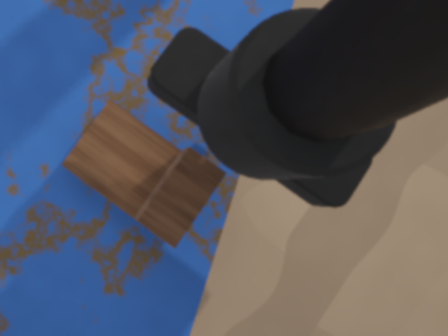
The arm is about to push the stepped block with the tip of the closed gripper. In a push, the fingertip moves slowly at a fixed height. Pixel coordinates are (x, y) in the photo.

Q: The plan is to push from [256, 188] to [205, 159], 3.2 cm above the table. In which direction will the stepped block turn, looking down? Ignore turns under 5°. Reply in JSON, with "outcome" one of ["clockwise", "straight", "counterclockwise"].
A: {"outcome": "counterclockwise"}
